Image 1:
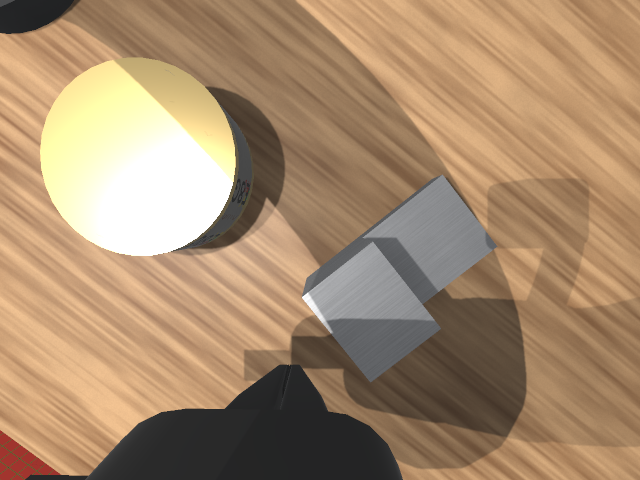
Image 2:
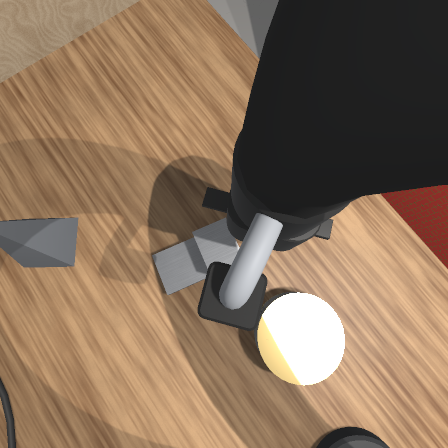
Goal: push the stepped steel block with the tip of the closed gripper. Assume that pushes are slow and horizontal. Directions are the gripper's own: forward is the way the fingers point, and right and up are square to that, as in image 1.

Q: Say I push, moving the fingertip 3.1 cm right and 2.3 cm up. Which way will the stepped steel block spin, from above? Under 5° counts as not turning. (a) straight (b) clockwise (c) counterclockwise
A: a

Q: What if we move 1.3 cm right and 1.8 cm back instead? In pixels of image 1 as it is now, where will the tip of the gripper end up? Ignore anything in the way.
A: (318, 396)

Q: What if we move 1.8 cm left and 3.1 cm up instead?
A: (248, 303)

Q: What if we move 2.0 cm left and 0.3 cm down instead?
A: (245, 377)

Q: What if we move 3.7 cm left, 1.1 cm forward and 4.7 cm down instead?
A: (215, 453)

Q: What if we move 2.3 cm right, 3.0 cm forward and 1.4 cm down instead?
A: (336, 369)

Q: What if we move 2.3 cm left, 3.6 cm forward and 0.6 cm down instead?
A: (255, 350)
